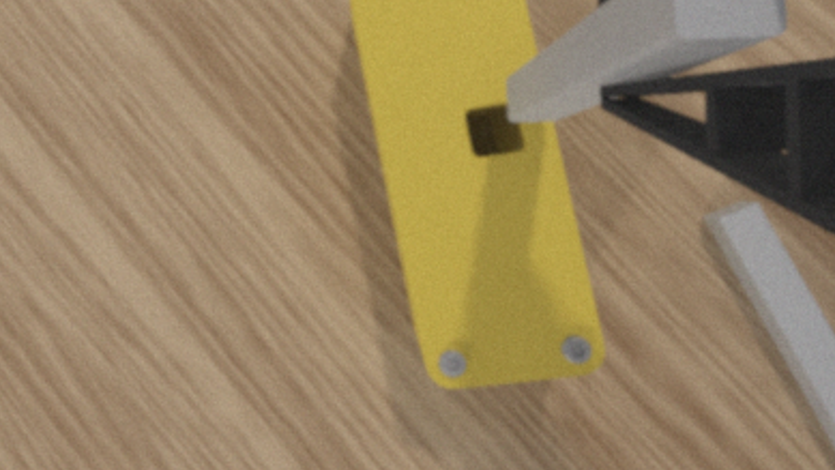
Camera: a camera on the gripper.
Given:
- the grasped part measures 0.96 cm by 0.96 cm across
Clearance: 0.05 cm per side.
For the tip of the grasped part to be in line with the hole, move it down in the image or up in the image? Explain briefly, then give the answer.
Tip at (532, 98), hole at (494, 129)
Gap along the axis ≈ 9.2 mm
Pushed straight in, it lands at (524, 102)
Its miss has a component of 27.4 px up in the image
Scale that way ≈ 4.66 px/mm
Offset = 27.4 / 4.66 = 5.9 mm
So: Down
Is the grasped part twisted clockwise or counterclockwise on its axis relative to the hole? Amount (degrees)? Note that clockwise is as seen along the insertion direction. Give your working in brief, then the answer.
Across its tip, its midline runs from (531, 74) to (533, 121)
Matched to the hole, that would run from (527, 75) to (537, 121)
So it's rolled about 10° clockwise
So: Clockwise, 10°
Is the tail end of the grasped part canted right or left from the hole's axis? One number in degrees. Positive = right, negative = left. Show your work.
Tip at (532, 98)
50 mm back along its center line: (608, 56)
If it were straight, that would be at (600, 68)
The difference has a component of 9.1 px right
At about 7.72 px/mm, that's 9.1 / 7.72 = 1.2 mm
Its tail end leans asin(1.2 / 50) = 1° that way, so its tip points left
So: 1
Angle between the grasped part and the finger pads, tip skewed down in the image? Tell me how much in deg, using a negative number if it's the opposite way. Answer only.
5
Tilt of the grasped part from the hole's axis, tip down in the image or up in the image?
Down
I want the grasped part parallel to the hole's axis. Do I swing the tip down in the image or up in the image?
Up
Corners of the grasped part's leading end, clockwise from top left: (506, 75), (557, 74), (559, 121), (508, 122)
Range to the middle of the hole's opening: 19.1 cm
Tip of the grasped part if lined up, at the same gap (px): (501, 127)
